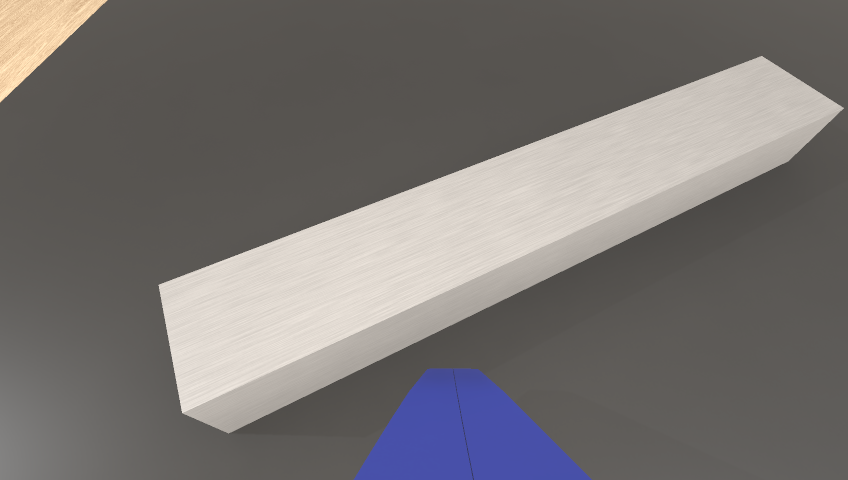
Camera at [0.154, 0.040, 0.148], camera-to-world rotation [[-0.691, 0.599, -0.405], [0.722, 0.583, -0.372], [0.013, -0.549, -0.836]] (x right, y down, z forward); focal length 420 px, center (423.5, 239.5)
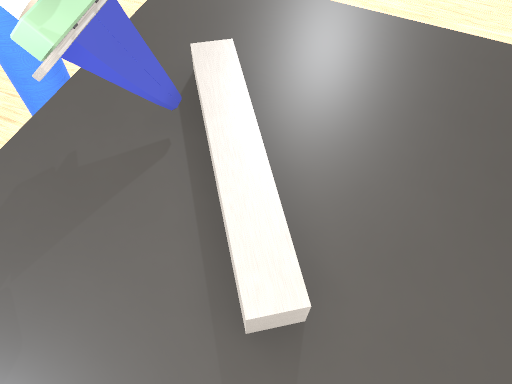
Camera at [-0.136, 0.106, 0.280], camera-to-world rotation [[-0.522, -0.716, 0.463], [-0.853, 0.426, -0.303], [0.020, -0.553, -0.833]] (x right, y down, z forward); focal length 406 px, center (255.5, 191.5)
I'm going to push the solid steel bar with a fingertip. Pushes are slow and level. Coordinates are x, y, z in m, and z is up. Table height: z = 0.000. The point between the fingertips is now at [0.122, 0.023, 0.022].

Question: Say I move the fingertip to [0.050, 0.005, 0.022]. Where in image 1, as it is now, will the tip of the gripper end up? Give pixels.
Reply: [540, 204]

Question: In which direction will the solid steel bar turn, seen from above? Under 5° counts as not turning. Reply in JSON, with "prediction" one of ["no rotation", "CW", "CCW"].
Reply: {"prediction": "CW"}
